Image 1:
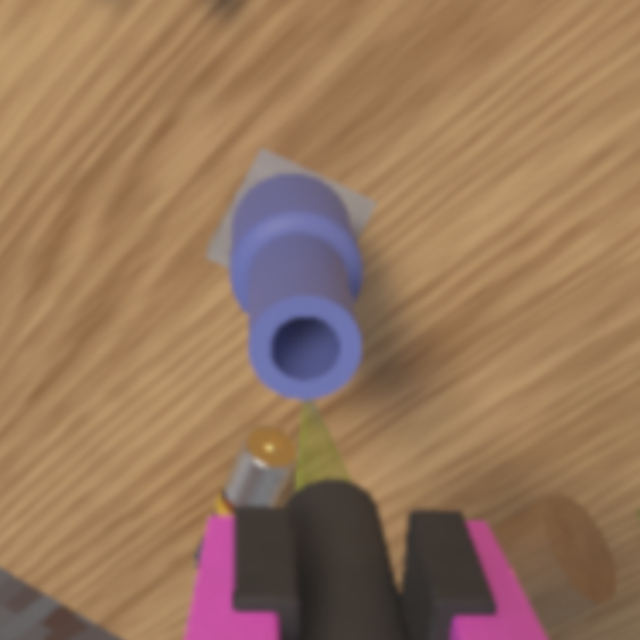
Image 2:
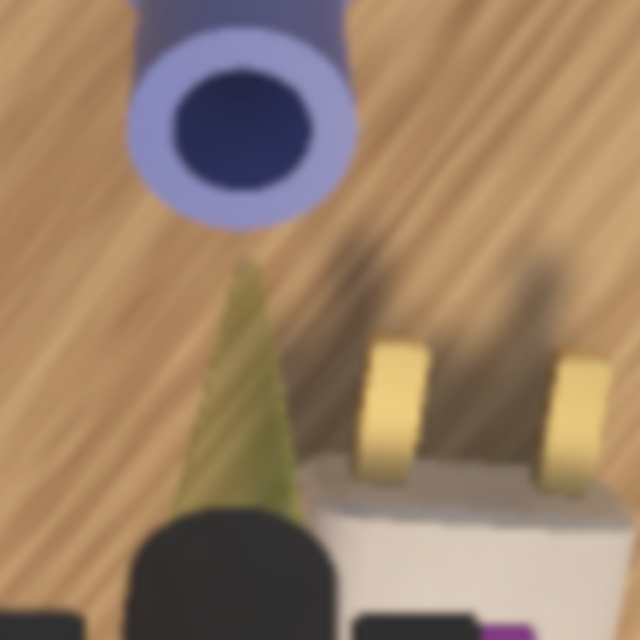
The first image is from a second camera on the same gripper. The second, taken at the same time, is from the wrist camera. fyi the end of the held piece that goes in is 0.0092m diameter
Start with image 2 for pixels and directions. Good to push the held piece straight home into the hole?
Yes. It's lined up and straight, so slide it straight in.
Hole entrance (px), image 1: (305, 348)
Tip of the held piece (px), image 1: (308, 404)
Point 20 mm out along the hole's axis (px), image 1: (310, 399)
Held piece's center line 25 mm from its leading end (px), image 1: (323, 486)
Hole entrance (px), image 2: (242, 131)
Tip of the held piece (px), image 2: (248, 269)
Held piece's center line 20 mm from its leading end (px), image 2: (240, 438)
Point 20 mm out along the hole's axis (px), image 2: (243, 266)
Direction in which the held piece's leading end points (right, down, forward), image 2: [0.07, -0.51, 0.86]
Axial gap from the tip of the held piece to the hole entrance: 21.0 mm
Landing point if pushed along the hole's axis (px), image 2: (245, 126)
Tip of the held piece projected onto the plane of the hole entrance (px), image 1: (303, 350)
